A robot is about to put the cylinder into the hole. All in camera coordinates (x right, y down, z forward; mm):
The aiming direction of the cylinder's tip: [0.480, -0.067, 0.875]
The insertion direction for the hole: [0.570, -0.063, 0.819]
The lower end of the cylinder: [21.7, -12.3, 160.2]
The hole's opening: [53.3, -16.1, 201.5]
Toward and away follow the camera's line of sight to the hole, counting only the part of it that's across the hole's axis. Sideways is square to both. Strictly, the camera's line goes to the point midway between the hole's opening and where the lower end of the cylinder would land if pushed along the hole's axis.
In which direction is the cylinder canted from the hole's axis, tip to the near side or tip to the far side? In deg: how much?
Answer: 6 degrees to the far side

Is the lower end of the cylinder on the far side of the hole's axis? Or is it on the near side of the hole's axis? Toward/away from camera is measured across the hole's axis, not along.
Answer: far side

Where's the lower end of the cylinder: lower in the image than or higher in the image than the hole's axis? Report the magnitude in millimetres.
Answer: 0.6 mm lower
